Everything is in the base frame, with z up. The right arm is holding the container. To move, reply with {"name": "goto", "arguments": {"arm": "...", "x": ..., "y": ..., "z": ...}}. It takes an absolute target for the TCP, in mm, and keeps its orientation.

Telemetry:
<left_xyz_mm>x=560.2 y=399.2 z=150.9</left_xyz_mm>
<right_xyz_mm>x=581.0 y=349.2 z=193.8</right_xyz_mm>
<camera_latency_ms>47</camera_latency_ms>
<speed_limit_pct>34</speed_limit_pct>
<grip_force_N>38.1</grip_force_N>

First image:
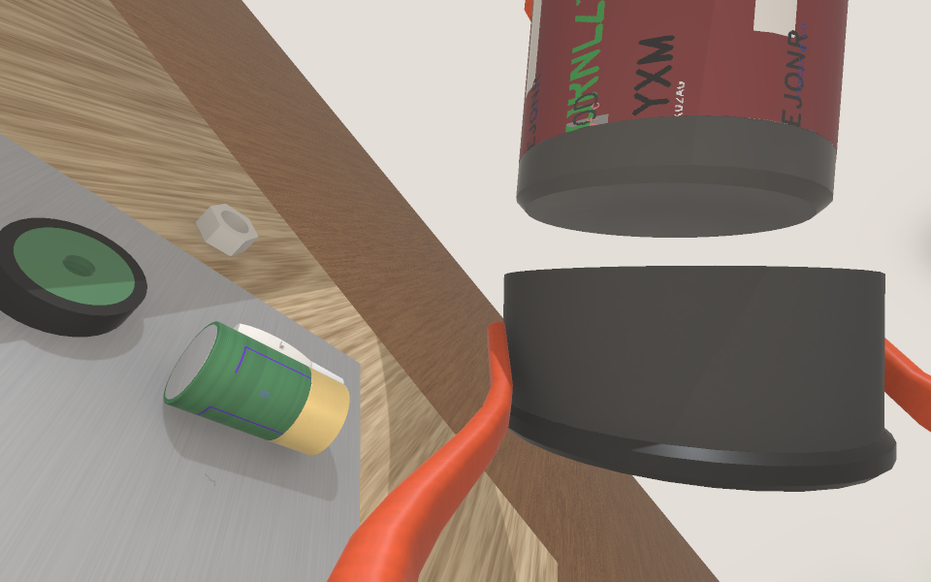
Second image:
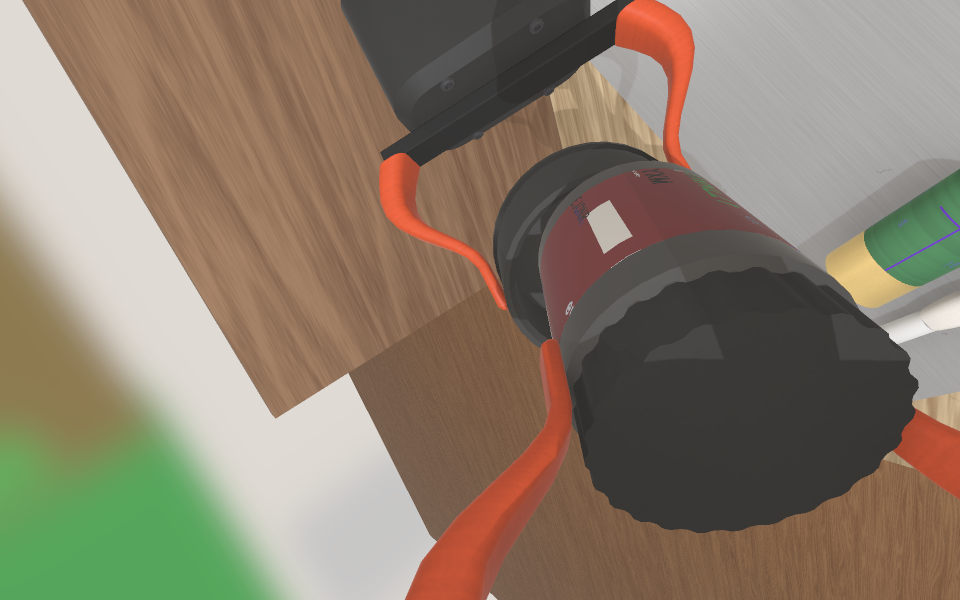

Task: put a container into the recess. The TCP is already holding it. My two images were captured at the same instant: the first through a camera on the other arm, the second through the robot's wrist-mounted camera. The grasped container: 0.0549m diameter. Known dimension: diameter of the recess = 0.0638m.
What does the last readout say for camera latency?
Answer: 47 ms

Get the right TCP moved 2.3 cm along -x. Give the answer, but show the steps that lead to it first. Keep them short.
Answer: Now at x=581.0 y=349.2 z=193.8
Move by x=-23.0 y=0.0 z=0.0
x: 581.0 - 23.0 = 558.0
y: 349.2 + 0.0 = 349.2
z: 193.8 + 0.0 = 193.8
Final answer: {"name": "goto", "arguments": {"arm": "right", "x": 558.0, "y": 349.2, "z": 193.8}}
